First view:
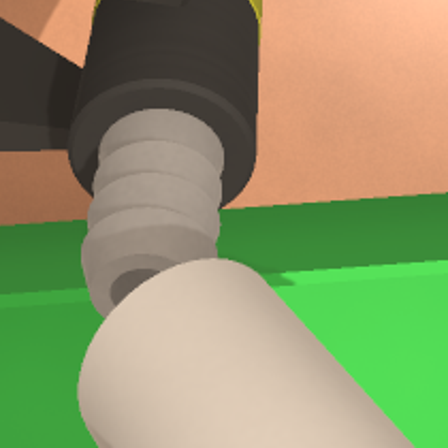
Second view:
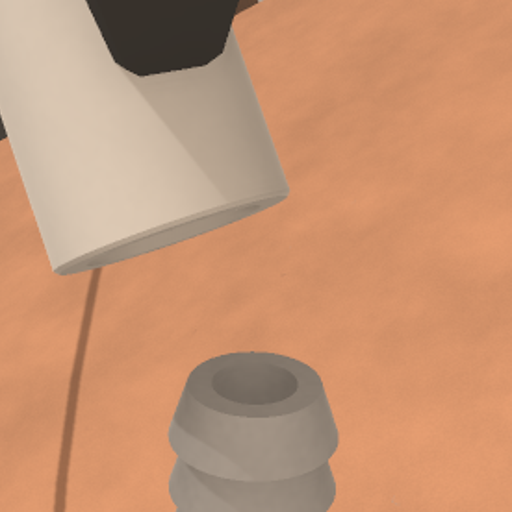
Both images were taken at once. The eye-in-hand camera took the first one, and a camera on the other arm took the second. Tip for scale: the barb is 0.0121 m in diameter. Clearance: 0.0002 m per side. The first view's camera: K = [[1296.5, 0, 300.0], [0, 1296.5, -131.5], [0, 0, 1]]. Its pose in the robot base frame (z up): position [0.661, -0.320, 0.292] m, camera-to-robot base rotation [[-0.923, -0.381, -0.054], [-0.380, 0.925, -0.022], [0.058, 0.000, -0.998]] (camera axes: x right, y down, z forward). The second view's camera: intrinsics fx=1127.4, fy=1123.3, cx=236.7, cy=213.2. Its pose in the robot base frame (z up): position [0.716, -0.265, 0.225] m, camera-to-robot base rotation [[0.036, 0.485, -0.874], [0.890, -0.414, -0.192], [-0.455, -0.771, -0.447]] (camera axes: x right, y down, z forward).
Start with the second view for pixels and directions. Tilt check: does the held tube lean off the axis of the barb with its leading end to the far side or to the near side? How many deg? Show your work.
If it were straight, the held tube would be seen about 69° from end-on
It's seen about 94° from end-on
Its tail end leans 94 - 69 = 25° to the far side, so its leading end points to the near side
Answer: near side, 25°

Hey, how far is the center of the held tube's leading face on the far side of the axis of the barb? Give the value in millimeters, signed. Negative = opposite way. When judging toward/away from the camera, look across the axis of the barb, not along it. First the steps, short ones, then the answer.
The second view: leading end at [174, 235], barb at [254, 382]
The first view: leading end at [180, 355], barb at [145, 294]
Let g be the gap along the axis, d the offset away from the second view's camera, and s the offset to the right in the second view
s ≈ -5.6 mm
In the second view it looks 9.8 mm out along the axis: 0.88 g + 0.48 d + 0.02 s = 9.8
In the first view it looks 3.2 mm across the axis (right is positive): 0.97 d - 0.25 s = 3.2
Solving: g = 10.3 mm, d = 1.9 mm
Answer: 1.9

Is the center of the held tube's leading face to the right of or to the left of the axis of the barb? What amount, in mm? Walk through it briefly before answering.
Leading end at [174, 235], barb at [254, 382]
Gap along the axis ≈ 10.2 mm
Pushed straight on, it lands at [174, 369]
Its miss has a component of 80.0 px left
Scale that way ≈ 14.21 px/mm
Offset = 80.0 / 14.21 = 5.6 mm
Answer: left, 5.6 mm

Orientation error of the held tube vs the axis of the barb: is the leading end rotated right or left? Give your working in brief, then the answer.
Leading end at [174, 235]
10 mm back along its center line: [127, 99]
If it were straight, that would be at [173, 93]
The difference has a component of 50.5 px left
At about 15.0 px/mm, that's 50.5 / 15.0 = 3.4 mm
Its tail end leans asin(3.4 / 10) = 20° that way, so its leading end points right
Answer: right

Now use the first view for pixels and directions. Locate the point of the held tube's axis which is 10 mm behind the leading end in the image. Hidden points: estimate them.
[241, 438]

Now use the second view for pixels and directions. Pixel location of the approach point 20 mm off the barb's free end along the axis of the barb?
[261, 104]

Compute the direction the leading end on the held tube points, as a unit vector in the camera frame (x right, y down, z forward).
[0.33, 0.94, -0.07]

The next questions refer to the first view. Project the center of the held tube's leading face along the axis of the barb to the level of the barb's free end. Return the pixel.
[188, 255]
